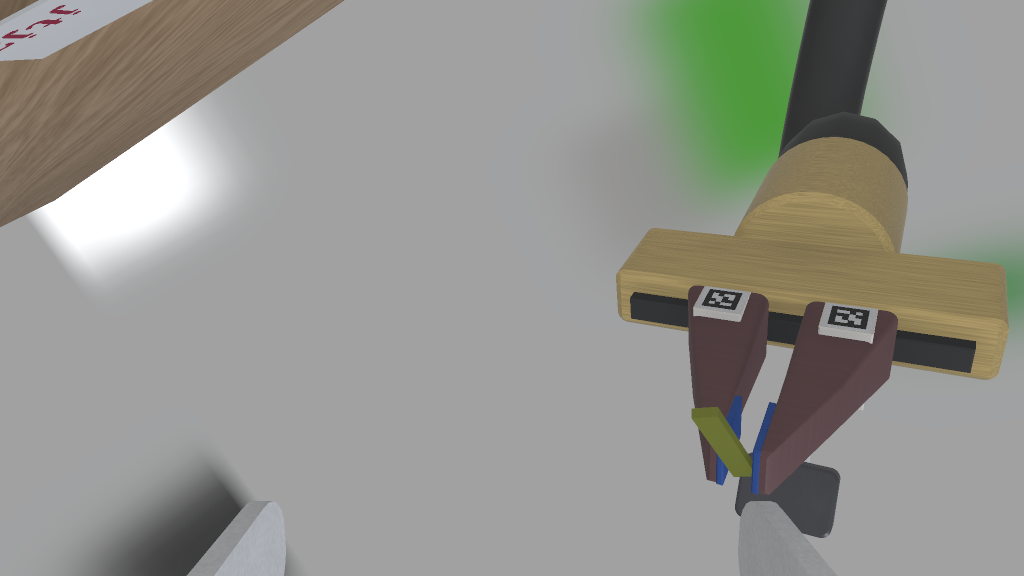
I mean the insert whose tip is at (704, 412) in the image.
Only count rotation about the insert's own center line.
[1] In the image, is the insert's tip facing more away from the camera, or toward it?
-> toward
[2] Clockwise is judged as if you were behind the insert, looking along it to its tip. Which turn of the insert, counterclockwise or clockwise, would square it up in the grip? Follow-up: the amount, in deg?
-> 13° counterclockwise
